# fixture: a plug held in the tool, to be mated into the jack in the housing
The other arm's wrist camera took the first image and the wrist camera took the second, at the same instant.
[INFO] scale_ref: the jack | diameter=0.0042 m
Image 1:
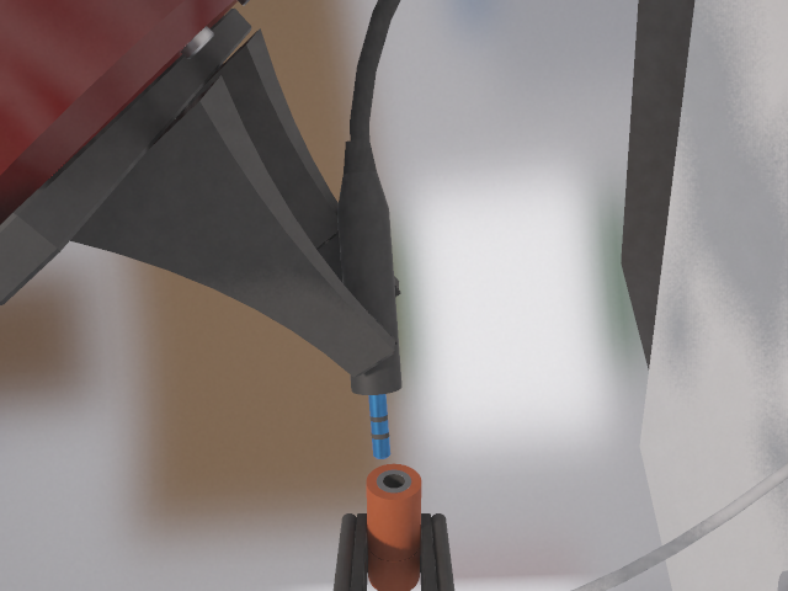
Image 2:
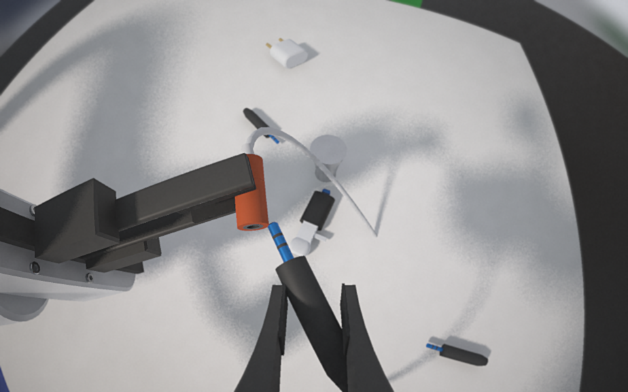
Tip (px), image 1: (382, 457)
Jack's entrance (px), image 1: (393, 481)
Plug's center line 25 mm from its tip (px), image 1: (372, 333)
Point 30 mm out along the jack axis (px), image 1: (393, 342)
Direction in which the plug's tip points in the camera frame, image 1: [0.07, 0.99, 0.12]
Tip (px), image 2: (272, 223)
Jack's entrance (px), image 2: (253, 226)
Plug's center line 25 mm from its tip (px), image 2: (306, 296)
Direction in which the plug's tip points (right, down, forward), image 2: [-0.44, -0.82, 0.37]
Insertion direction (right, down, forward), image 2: [-0.14, -0.94, 0.32]
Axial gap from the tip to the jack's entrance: 0.5 mm
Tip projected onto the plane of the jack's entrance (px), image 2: (271, 222)
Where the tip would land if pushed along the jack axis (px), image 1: (382, 459)
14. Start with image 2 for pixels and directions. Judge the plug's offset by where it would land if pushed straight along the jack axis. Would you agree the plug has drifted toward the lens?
Yes
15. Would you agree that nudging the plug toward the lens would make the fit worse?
Yes
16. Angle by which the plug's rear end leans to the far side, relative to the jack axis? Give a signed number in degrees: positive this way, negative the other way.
-8
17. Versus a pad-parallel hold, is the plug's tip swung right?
No
